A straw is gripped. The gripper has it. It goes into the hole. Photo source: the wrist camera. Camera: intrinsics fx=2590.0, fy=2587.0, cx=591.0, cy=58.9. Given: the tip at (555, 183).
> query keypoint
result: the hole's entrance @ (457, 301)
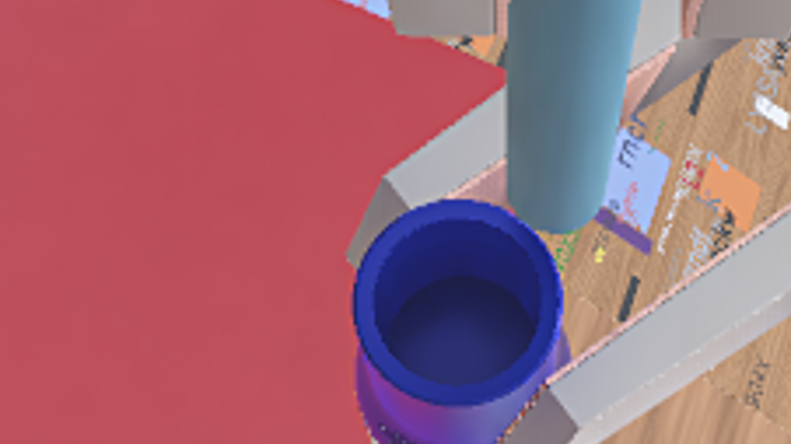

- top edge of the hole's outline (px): (458, 218)
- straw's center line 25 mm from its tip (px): (562, 116)
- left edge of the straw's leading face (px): (505, 183)
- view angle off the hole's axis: 10°
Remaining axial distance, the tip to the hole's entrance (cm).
Hard to tell from nearly end-on: probably 0.40 to 3.00 cm. A side view would settle it.
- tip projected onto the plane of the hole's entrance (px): (552, 221)
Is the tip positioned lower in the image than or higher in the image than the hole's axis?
higher
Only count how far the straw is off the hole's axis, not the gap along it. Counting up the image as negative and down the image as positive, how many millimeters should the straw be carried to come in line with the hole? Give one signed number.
+7.8 mm
